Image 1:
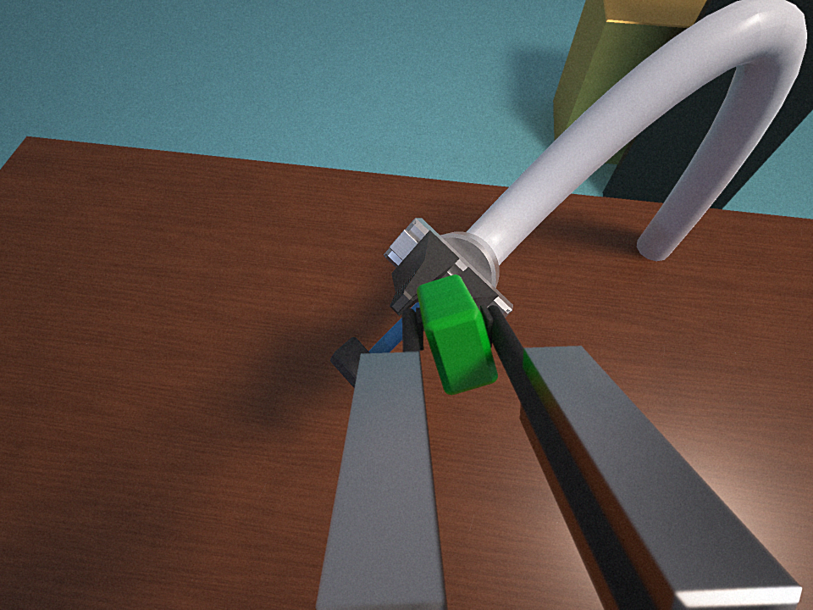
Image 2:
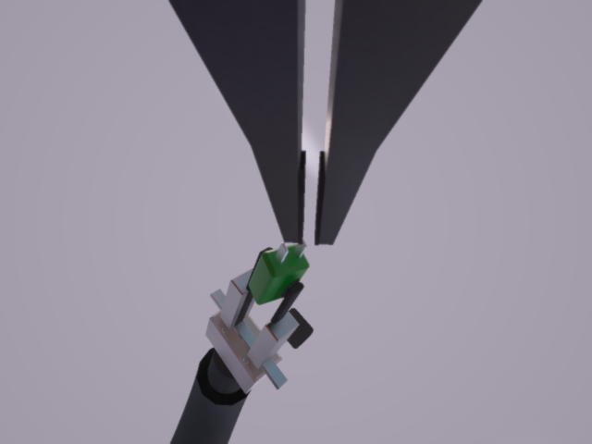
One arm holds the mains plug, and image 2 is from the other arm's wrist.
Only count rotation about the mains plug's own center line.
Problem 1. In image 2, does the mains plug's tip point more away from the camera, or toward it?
Toward

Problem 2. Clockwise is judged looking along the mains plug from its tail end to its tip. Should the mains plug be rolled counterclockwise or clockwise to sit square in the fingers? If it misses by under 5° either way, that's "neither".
Clockwise

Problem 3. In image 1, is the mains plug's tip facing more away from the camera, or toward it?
Away
